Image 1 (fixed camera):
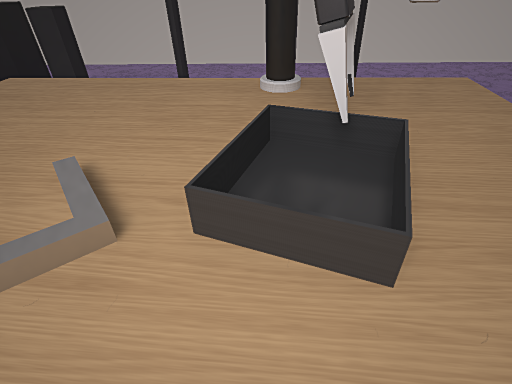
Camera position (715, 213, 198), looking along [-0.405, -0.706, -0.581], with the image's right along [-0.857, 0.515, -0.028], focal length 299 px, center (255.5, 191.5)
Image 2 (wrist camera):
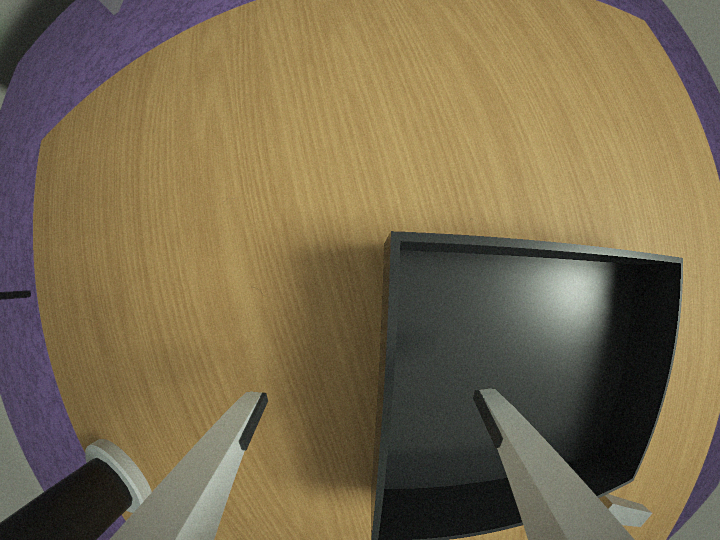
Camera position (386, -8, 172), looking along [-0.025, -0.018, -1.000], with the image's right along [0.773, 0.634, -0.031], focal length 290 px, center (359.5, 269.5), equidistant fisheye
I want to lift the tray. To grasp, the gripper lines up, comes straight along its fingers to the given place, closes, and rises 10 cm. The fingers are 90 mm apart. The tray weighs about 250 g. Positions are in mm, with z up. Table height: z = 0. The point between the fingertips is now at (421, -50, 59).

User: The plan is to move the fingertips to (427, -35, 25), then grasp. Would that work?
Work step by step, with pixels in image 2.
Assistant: Open fingertips: (312, 360) and (477, 355)
Their height above the table: 25 mm
Way in: clear.
The fingers overlap it by 31 mm from their tips.
Width at the pads: 4 mm
Once gripped, the pads press on it head-on.
Weight: about 250 g
Center of mass: (541, 389)
The pads can hold that.
Answer: Yes
